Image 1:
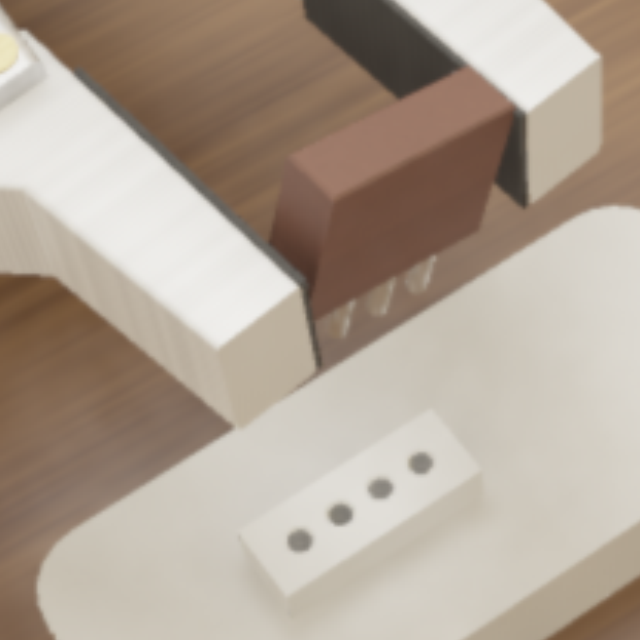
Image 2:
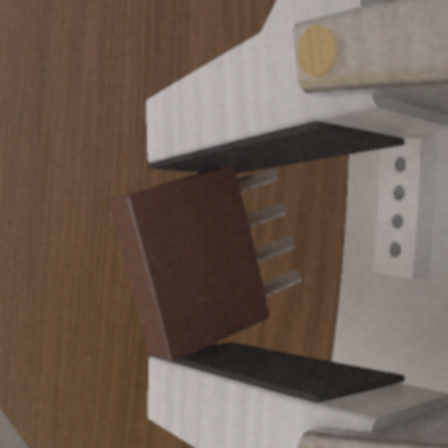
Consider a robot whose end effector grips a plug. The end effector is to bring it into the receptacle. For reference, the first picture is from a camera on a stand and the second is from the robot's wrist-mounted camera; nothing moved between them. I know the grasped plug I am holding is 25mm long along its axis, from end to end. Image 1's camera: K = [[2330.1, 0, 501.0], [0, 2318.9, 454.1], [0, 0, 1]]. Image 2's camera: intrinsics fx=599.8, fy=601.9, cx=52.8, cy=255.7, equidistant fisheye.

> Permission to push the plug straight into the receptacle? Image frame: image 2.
No. Swing the plug's rear end 17 degrees up in the image, pivoting on its leading end. Roll it 7 degrees clockwise, as seen from its rear end. Shift the plug 4 mm up in the image and 2 mm farther from the camera. Then slide it straight in.

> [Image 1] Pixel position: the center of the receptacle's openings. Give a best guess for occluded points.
(360, 500)

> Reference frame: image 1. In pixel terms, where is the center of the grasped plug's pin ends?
(356, 319)

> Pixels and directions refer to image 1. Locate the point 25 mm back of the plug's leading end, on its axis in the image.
(404, 131)

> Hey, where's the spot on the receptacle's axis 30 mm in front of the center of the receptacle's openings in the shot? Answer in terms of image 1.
(333, 353)

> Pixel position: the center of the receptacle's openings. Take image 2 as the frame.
(397, 207)

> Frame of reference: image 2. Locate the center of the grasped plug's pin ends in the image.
(285, 225)

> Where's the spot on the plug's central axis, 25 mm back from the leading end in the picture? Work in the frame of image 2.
(141, 279)

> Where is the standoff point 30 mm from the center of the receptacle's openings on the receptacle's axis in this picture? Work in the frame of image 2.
(279, 198)

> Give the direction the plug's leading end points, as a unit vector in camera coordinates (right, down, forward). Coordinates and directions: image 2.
[0.91, -0.29, 0.30]

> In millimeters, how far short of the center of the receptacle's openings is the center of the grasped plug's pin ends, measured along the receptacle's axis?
30 mm

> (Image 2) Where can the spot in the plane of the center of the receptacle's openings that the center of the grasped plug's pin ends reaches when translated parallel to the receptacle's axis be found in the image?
(403, 229)

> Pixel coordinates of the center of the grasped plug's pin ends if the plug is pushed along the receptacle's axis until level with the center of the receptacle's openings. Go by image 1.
(380, 469)
